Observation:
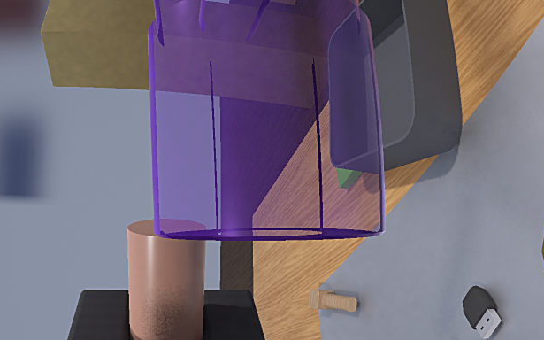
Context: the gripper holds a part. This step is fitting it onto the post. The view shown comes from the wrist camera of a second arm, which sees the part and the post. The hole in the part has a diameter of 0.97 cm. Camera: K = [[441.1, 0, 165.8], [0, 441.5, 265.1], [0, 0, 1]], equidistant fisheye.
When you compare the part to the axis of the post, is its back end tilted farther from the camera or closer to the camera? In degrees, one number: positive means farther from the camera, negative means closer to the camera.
10.7

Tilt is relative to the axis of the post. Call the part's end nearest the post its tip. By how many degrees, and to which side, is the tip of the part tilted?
3.3° to the right

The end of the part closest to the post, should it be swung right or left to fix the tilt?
It should be swung left.

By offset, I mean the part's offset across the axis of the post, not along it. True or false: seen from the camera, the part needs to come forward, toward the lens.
False

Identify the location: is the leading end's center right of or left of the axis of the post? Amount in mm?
right, 10.4 mm

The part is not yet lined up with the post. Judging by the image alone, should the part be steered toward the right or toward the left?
Toward the left

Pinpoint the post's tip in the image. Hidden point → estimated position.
x=166, y=227

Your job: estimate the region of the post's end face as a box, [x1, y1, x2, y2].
[127, 218, 206, 236]

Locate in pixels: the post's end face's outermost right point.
x=206, y=228

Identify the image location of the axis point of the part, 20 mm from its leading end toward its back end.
x=258, y=22

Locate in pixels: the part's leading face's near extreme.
x=287, y=240

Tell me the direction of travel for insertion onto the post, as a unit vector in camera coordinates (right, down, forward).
[0.00, 0.95, 0.31]

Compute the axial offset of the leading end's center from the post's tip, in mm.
2.1 mm

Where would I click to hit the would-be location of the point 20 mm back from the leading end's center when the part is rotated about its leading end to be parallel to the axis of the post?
x=275, y=9

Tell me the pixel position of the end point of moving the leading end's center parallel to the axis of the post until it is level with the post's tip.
x=268, y=255

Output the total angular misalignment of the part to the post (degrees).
11.2 deg
